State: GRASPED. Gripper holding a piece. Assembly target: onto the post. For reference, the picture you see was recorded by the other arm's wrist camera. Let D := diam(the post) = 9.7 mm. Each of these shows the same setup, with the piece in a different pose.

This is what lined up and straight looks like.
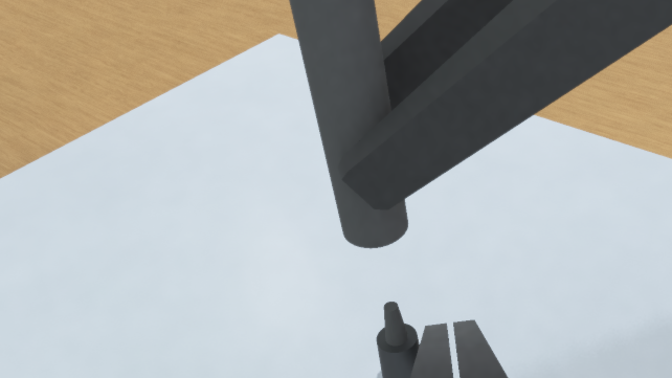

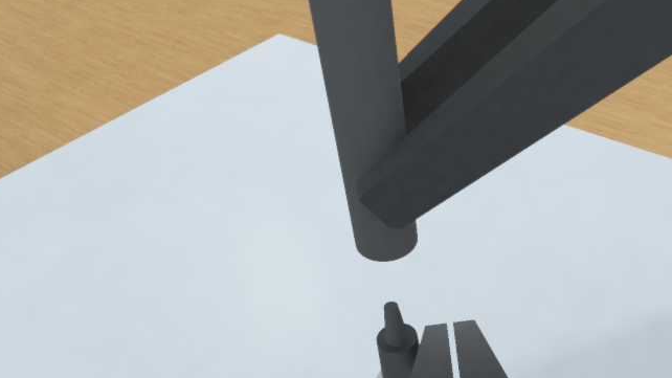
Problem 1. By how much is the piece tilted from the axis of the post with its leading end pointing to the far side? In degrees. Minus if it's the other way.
3

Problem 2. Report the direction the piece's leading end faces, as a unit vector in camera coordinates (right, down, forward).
[0.04, 0.70, 0.71]

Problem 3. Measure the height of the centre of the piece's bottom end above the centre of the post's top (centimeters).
1.34

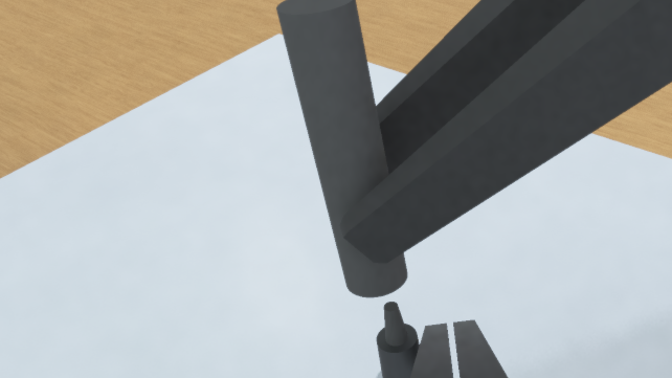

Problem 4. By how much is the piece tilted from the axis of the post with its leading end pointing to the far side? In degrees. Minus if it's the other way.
-7

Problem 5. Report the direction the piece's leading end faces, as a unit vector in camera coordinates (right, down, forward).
[0.11, 0.80, 0.59]

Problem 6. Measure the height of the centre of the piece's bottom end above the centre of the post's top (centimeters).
0.78

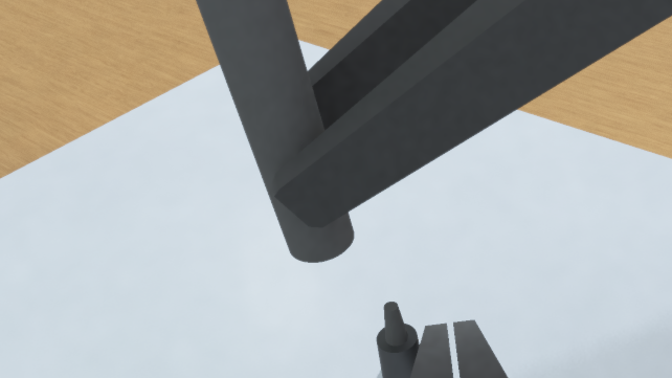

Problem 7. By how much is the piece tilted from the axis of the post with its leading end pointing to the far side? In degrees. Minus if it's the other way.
-1

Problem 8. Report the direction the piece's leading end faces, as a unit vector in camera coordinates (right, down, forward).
[0.12, 0.72, 0.68]

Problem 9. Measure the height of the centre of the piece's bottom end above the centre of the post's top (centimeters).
1.99

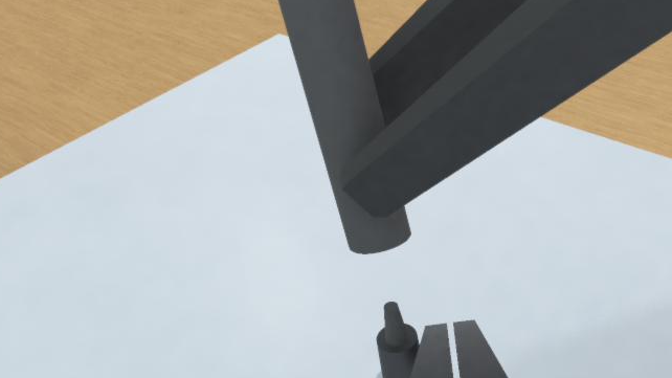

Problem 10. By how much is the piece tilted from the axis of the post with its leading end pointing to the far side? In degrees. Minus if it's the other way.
-19

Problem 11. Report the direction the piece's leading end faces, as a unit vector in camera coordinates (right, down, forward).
[0.20, 0.89, 0.42]

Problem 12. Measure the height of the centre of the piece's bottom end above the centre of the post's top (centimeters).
1.55

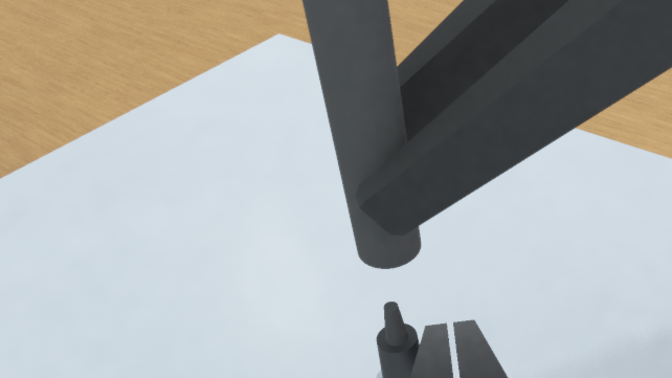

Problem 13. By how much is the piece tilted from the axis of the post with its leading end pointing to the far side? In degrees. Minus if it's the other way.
2

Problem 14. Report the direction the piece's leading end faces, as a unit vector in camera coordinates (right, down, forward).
[0.06, 0.71, 0.71]

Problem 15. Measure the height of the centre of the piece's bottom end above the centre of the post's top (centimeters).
1.48
